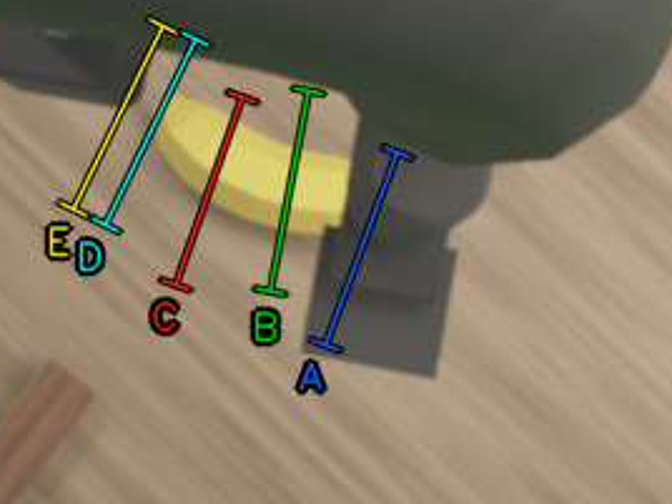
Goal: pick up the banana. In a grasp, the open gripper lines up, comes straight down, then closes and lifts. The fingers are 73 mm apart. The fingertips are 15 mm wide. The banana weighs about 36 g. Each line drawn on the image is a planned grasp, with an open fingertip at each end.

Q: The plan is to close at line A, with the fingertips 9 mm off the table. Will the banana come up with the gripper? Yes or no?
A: No
